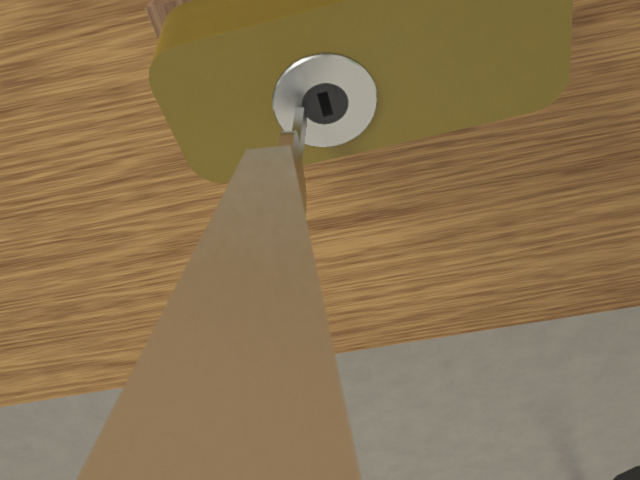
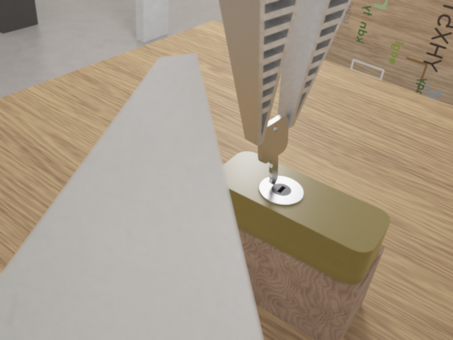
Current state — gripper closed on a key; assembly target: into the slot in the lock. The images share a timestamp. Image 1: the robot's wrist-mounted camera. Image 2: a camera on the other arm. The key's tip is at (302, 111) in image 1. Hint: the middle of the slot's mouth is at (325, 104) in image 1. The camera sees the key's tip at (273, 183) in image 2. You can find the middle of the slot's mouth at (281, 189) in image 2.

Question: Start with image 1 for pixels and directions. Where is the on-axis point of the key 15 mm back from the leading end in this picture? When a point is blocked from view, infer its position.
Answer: (297, 145)
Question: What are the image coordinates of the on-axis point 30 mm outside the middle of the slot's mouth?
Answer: (332, 167)
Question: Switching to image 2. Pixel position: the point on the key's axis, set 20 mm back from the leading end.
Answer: (273, 158)
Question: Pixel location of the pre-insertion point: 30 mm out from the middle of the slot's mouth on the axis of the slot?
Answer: (289, 151)
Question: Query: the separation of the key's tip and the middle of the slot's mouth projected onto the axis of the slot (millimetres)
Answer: 1.4
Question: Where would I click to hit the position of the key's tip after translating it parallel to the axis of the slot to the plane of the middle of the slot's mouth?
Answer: (272, 185)
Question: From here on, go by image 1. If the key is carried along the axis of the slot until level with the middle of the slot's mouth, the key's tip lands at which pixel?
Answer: (302, 109)
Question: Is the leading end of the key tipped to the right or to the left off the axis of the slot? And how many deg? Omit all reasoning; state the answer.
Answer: 7 deg right
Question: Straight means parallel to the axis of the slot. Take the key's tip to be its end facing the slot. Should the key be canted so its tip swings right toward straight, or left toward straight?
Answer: Left
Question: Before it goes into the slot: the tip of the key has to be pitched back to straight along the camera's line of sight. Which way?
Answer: Away from the lens
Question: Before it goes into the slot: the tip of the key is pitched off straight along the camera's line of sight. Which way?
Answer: Toward the lens
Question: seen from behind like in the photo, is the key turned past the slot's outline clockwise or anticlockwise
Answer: clockwise
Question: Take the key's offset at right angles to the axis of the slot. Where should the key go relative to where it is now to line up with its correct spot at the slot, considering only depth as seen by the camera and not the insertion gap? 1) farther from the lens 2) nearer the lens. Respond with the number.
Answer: 2
